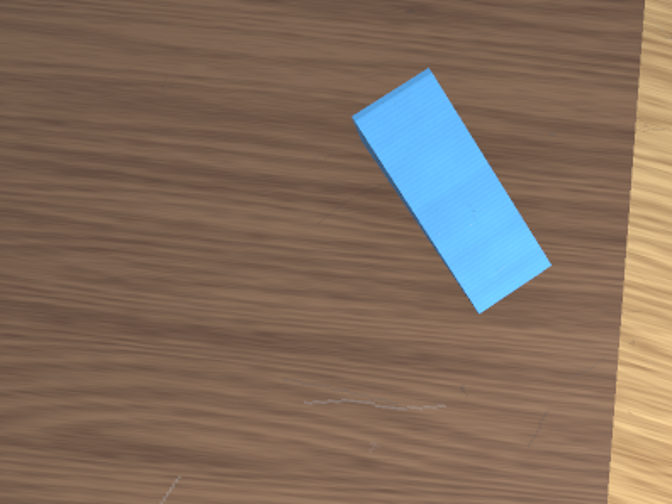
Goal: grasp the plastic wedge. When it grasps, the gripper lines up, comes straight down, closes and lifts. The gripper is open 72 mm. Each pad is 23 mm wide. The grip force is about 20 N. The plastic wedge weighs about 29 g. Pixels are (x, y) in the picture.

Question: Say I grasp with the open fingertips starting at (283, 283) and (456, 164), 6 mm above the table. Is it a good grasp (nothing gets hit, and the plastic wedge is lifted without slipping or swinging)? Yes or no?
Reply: No
